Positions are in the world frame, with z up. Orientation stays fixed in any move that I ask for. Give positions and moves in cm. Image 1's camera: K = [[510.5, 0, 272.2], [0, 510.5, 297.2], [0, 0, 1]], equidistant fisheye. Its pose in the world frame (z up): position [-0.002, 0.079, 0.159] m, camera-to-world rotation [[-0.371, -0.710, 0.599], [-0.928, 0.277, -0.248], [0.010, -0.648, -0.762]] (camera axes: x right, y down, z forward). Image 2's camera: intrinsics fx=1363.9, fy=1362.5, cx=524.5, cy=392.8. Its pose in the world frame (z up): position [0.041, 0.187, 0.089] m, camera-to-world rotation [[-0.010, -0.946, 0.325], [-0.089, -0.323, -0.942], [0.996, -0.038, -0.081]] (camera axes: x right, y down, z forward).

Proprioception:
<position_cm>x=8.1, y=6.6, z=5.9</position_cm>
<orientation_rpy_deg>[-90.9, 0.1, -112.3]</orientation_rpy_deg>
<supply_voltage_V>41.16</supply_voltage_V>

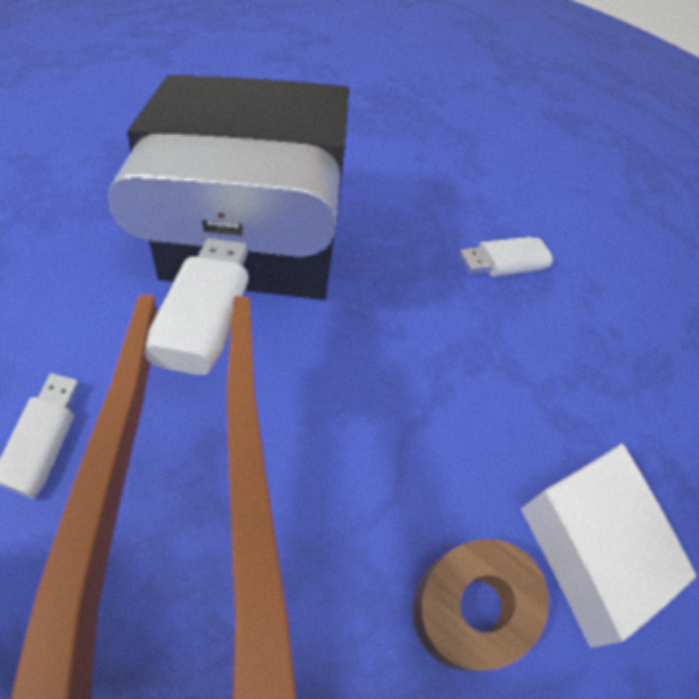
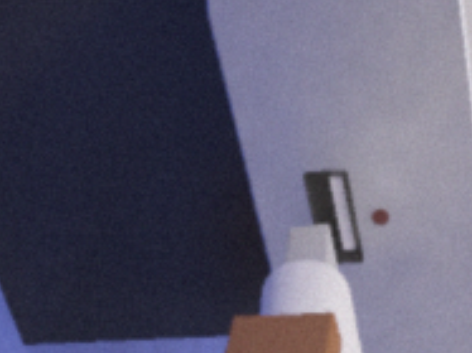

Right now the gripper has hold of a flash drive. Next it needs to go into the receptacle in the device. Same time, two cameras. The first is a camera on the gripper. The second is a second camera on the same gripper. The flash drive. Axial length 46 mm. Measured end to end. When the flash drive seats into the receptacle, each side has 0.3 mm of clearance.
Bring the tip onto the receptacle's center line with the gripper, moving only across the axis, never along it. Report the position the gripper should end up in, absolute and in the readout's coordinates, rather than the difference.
x=8.2, y=6.8, z=6.0
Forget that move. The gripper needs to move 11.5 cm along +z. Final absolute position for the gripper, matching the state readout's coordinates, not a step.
x=8.1, y=6.6, z=17.4
